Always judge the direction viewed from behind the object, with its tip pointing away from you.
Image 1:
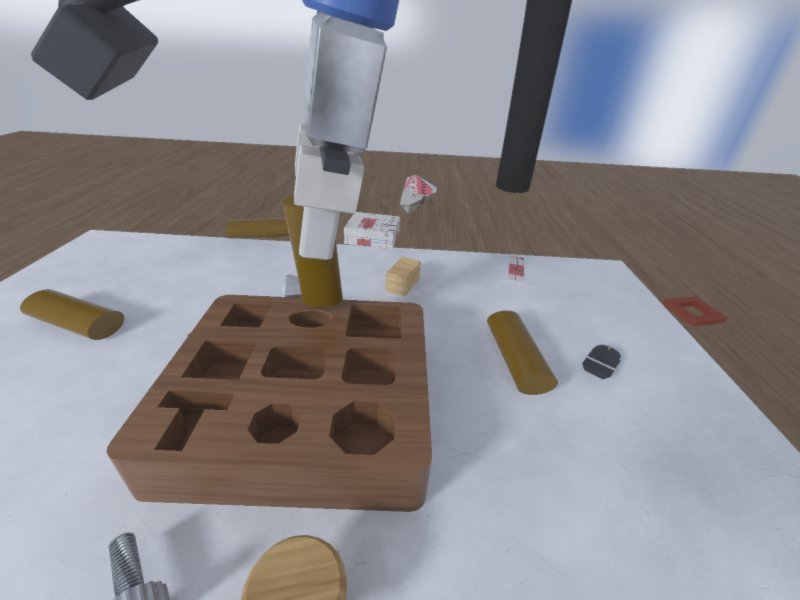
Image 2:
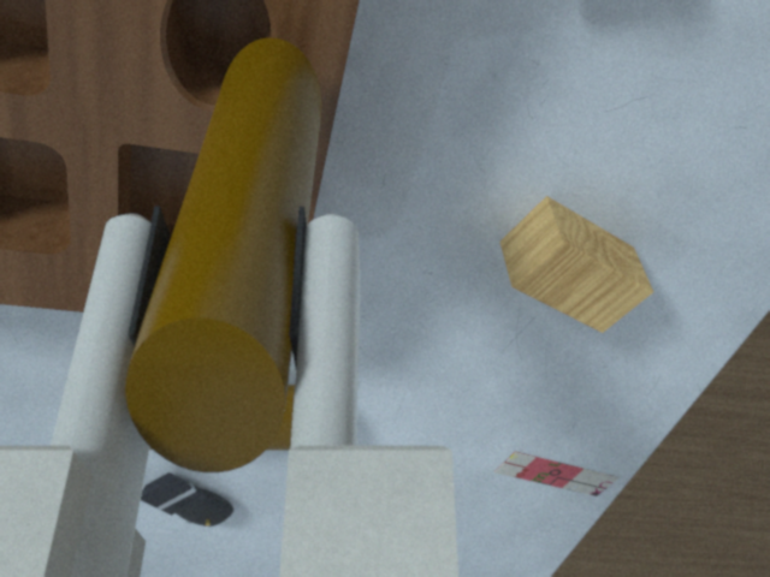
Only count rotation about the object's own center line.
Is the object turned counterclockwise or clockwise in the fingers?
clockwise

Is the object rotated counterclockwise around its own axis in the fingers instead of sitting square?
no
